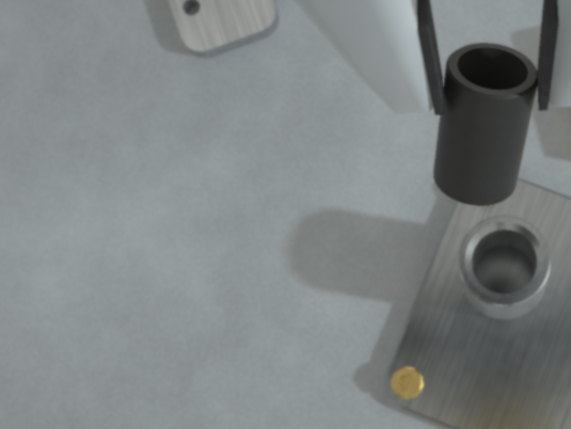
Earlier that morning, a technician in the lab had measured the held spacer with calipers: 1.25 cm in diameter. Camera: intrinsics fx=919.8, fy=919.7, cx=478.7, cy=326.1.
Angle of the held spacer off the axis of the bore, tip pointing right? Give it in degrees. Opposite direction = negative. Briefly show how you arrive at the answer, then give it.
Tip at [475, 176]
10 mm back along its center line: [483, 122]
If it were straight, that would be at [472, 155]
The difference has a component of 10.8 px right
At about 7.18 px/mm, that's 10.8 / 7.18 = 1.5 mm
Its tail end leans asin(1.5 / 10) = 9° that way, so its tip points left
Final answer: -9
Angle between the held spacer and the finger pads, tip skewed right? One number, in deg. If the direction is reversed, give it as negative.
-10
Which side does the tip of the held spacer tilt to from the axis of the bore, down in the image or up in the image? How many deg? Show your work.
Tip at [475, 176]
10 mm back along its center line: [483, 122]
If it were straight, that would be at [472, 155]
The difference has a component of 37.1 px up in the image
At about 6.93 px/mm, that's 37.1 / 6.93 = 5.4 mm
Its tail end leans asin(5.4 / 10) = 33° that way, so its tip points down in the image
Final answer: 33° down
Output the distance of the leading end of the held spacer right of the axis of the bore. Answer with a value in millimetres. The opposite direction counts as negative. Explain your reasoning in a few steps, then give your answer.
Tip at [475, 176], bore at [504, 260]
Gap along the axis ≈ 43.8 mm
Pushed straight in, it lands at [481, 242]
Its miss has a component of 22.3 px left
Scale that way ≈ 5.11 px/mm
Offset = 22.3 / 5.11 = 4.4 mm
Final answer: -4.4
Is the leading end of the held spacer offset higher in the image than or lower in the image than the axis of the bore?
Higher
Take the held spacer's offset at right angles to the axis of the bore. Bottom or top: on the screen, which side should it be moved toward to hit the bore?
bottom
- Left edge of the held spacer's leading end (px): [433, 172]
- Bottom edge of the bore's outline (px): [504, 292]
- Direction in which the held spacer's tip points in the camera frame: [-0.13, 0.64, 0.76]
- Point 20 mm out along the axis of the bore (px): [504, 236]
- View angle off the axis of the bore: 12°
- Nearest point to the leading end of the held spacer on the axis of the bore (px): [504, 200]
